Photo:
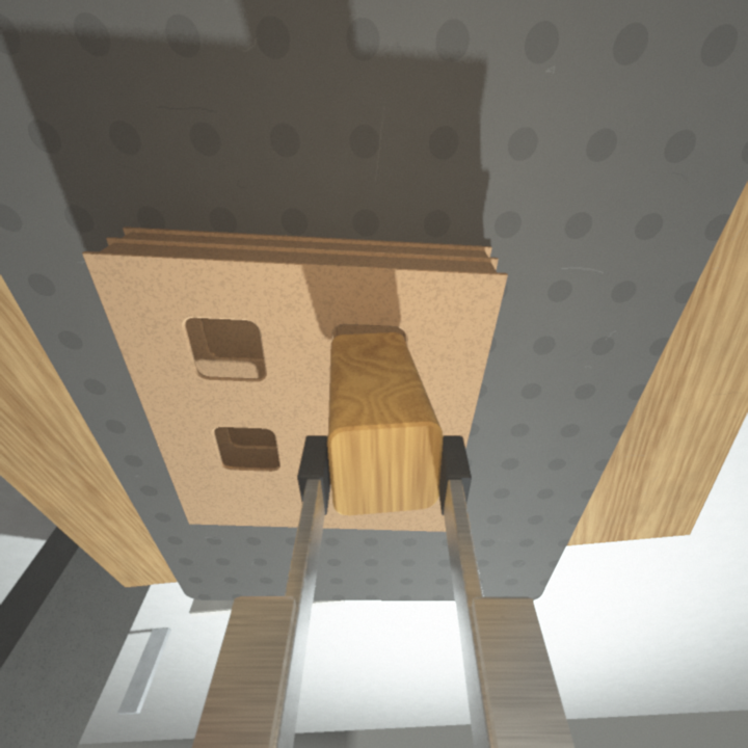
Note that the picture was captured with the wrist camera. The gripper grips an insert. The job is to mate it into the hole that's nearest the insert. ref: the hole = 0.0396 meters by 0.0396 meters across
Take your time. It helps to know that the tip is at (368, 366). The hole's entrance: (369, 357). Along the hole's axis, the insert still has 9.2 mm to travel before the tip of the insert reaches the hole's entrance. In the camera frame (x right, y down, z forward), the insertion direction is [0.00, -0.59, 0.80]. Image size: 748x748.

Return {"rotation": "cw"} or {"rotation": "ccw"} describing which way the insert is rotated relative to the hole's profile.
{"rotation": "ccw"}

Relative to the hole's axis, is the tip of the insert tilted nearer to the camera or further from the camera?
further

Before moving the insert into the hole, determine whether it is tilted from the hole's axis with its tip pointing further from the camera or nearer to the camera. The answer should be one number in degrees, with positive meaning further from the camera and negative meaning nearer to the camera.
+10.7

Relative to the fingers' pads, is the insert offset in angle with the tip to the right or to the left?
left

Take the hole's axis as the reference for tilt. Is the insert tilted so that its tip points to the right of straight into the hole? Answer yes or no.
no
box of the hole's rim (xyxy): [332, 324, 407, 386]
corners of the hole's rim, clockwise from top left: (332, 324), (407, 328), (401, 386), (334, 383)
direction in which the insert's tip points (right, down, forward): [-0.11, -0.44, 0.89]
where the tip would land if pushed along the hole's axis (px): (369, 357)
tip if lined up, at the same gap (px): (368, 366)
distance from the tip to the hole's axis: 0.1 mm
